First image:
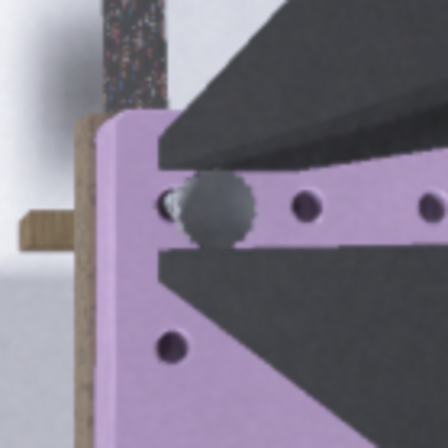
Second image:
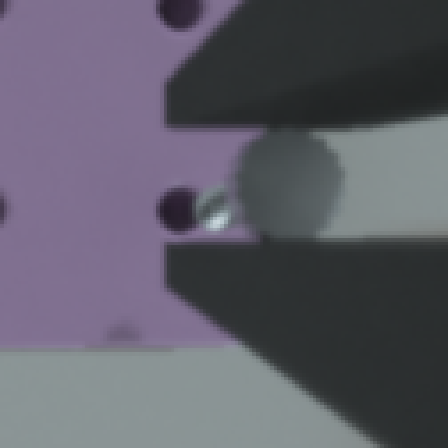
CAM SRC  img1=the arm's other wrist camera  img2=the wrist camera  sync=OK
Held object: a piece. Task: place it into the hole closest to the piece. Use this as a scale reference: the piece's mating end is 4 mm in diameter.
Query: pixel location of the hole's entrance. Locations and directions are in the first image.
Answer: x=173, y=204
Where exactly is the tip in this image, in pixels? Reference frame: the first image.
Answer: x=179, y=202
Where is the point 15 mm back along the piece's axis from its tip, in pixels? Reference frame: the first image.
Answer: x=208, y=207
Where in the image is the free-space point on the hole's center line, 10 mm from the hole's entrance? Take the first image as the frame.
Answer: x=190, y=201
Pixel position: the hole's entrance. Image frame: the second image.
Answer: x=181, y=210
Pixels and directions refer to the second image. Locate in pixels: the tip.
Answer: x=214, y=209
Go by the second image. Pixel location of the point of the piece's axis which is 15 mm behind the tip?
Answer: x=272, y=190
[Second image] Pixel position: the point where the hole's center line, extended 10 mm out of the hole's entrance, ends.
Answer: x=216, y=208
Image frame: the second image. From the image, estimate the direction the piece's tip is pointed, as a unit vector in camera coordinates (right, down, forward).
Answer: [-0.16, 0.08, 0.98]
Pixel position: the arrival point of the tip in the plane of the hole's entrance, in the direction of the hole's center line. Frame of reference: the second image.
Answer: x=189, y=211
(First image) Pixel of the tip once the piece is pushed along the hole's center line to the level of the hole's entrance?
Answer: x=168, y=204
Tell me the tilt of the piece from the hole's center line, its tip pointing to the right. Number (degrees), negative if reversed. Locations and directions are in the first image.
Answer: 0
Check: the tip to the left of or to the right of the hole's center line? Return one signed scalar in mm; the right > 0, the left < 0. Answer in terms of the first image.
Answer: -1
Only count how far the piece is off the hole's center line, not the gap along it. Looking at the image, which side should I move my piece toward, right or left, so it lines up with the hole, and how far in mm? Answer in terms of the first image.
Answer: Right, 1 mm
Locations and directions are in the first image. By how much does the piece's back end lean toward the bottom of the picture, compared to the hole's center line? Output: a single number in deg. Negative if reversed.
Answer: 5
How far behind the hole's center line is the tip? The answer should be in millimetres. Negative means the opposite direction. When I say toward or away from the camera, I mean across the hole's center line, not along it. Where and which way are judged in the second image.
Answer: 1
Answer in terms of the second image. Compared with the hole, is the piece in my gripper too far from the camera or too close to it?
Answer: It's too far from the camera.
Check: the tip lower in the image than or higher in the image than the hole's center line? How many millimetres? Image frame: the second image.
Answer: 0 mm
